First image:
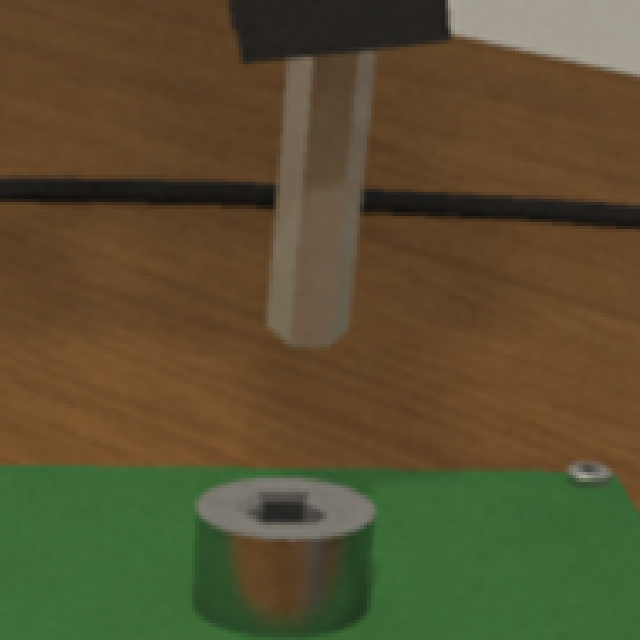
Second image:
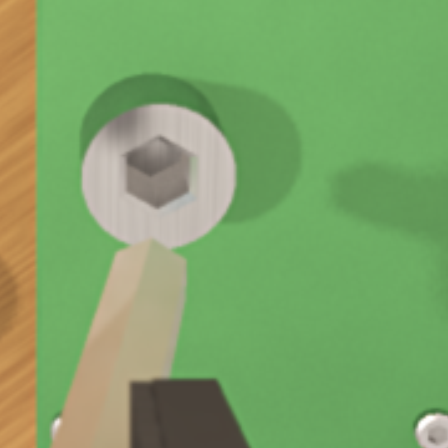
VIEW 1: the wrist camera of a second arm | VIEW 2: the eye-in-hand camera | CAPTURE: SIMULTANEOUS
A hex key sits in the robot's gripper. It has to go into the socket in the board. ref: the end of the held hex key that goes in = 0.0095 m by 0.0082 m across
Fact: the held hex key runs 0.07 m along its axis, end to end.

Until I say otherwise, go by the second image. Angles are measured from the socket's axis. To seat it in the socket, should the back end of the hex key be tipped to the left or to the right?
right

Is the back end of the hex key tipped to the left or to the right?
left

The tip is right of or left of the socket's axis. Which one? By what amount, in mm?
left, 3 mm

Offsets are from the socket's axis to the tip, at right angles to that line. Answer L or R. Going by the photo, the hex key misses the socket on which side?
L
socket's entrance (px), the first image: (286,507)
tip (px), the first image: (307,331)
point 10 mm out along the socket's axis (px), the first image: (290,429)
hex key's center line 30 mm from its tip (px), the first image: (328,96)
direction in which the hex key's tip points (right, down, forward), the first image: [-0.16, 0.88, 0.45]
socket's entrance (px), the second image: (158,177)
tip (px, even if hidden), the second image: (151,272)
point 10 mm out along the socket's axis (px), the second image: (166,211)
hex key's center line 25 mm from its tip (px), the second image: (115,406)
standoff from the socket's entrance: 23 mm
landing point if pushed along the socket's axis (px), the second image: (136,185)
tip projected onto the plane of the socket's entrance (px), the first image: (297,516)
